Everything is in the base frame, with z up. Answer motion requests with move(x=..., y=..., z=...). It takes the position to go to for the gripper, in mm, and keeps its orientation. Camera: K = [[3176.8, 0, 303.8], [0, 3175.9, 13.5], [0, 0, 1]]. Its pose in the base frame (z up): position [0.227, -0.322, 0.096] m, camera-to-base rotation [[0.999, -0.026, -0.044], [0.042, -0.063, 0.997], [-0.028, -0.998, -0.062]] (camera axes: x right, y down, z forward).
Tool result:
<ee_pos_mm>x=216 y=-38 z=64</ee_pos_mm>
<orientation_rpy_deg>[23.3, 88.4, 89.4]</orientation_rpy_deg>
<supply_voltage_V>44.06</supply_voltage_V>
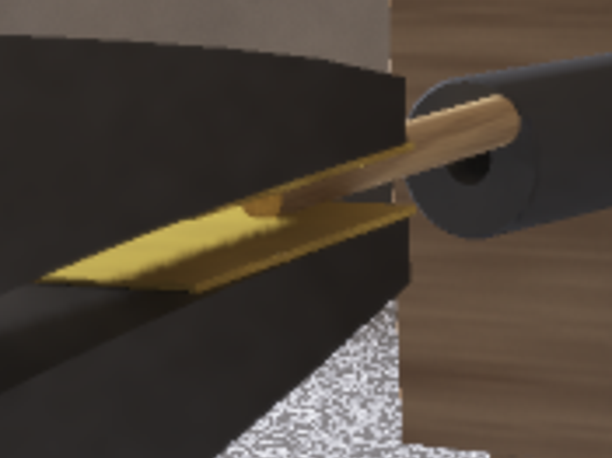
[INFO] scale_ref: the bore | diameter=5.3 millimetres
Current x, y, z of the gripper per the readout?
x=216 y=-38 z=64
